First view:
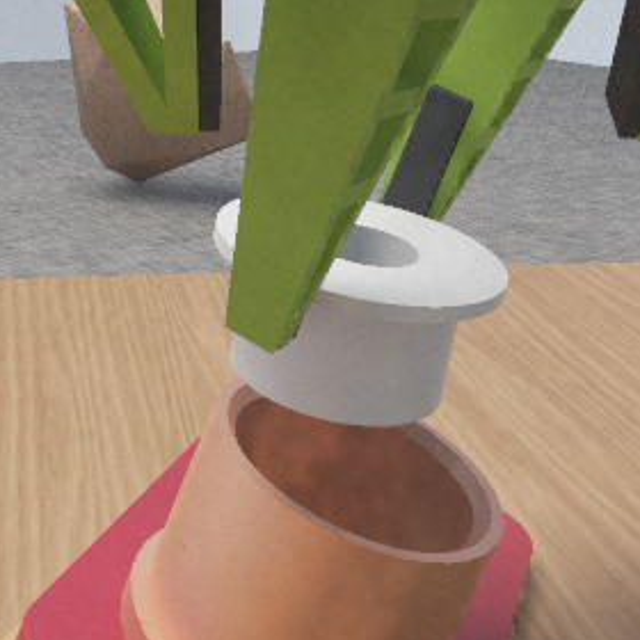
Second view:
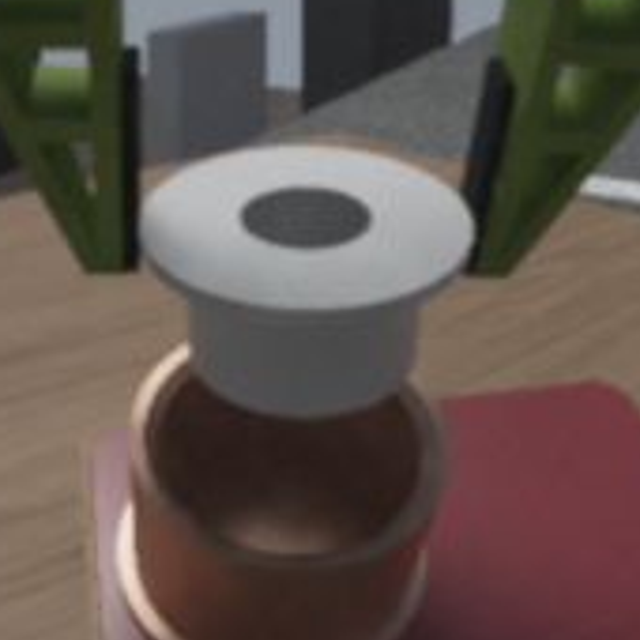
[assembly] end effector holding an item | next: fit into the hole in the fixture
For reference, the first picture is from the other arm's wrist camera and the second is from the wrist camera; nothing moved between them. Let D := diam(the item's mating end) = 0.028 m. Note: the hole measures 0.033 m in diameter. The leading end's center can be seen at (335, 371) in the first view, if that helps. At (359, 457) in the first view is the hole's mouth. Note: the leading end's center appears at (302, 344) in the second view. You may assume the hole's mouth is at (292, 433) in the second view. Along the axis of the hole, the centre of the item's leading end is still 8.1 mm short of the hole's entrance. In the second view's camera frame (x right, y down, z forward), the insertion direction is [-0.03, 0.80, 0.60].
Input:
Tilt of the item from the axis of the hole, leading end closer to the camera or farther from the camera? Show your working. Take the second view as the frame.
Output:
If it were straight, the item would be seen about 45° from end-on
It's seen about 54° from end-on
Its back end leans 54 - 45 = 9° farther from the camera, so its leading end points closer to the camera
Answer: closer
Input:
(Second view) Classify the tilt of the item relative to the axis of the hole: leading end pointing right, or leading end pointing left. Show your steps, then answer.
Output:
Leading end at (302, 344)
10 mm back along its center line: (304, 274)
If it were straight, that would be at (311, 283)
The difference has a component of 8.1 px left
At about 8.62 px/mm, that's 8.1 / 8.62 = 0.9 mm
Its back end leans asin(0.9 / 10) = 5° that way, so its leading end points right
Answer: right
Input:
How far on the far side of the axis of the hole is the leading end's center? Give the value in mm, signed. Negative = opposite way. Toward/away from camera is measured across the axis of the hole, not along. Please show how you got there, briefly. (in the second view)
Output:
The second view: leading end at (302, 344), hole at (292, 433)
The first view: leading end at (335, 371), hole at (359, 457)
Let g be the gap along the axis, d the offset away from the second view's camera, and s the offset to the right in the second view
s ≈ -0.4 mm
In the second view it looks 11.0 mm out along the axis: 0.64 g + 0.77 d = 11.0
In the first view it looks -7.2 mm across the axis (right is positive): -0.93 d + 0.36 s = -7.2
Solving: g = 8.1 mm, d = 7.6 mm
Answer: +7.6
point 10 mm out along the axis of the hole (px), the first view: (388, 390)
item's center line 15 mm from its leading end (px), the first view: (357, 263)
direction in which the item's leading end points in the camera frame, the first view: [-0.18, 0.97, 0.17]
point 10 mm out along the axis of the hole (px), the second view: (300, 378)
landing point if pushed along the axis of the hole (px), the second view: (296, 388)
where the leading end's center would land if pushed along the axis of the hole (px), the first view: (313, 424)
